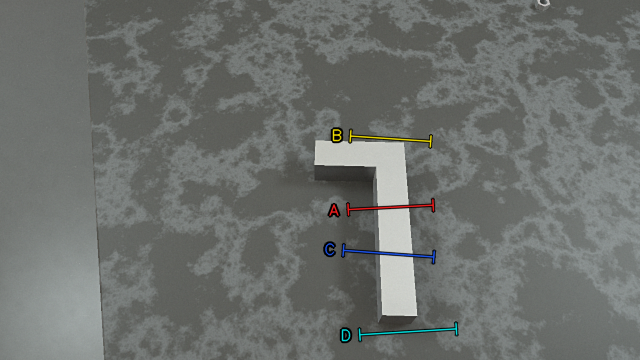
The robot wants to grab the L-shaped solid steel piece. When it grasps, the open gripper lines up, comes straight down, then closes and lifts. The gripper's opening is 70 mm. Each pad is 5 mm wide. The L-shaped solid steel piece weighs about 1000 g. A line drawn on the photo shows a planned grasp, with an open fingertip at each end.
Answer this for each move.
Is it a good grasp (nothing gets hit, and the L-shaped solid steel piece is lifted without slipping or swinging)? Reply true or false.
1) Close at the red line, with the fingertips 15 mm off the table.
true
